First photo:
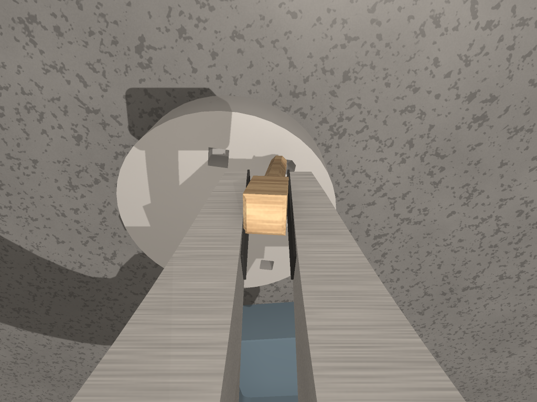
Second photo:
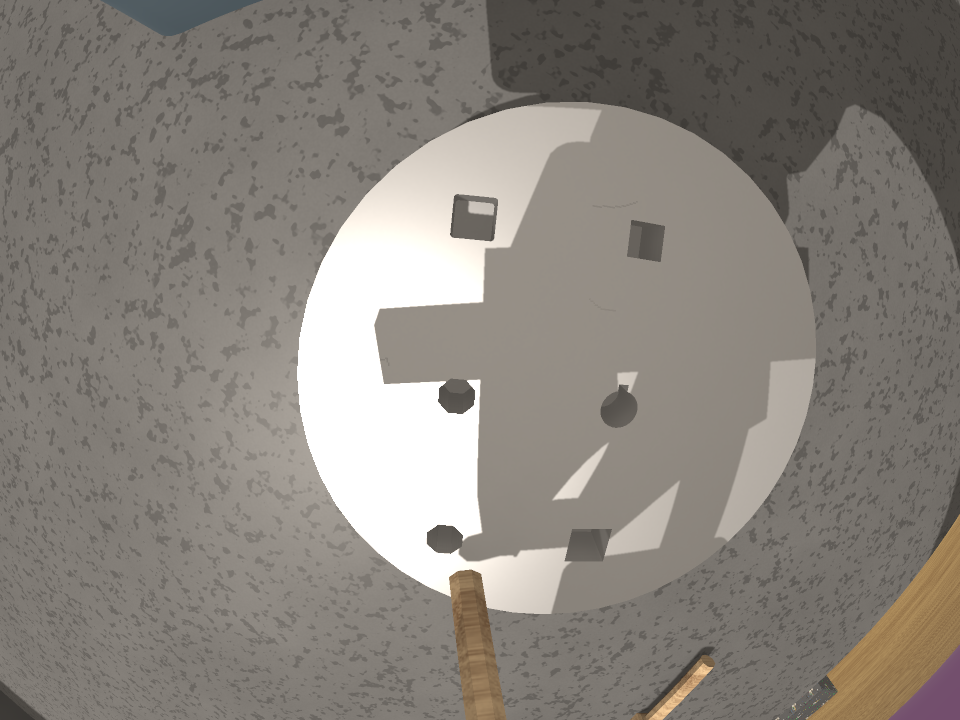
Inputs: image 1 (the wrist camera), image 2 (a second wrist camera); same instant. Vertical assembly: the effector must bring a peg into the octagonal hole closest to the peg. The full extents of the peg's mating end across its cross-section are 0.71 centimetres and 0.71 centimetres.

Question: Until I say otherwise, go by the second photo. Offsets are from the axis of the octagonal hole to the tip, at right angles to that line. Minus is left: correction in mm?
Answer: -4.9 mm

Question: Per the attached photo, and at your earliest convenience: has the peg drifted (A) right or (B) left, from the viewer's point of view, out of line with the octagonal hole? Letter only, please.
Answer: A

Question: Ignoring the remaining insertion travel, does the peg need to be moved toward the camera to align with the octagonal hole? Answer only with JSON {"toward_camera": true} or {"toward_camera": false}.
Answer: {"toward_camera": true}

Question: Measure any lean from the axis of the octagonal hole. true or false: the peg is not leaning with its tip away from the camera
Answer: true

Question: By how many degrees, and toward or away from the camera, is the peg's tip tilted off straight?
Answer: 14 degrees, toward the camera.

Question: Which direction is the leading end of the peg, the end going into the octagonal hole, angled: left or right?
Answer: left

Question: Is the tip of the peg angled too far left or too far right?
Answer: Too far left
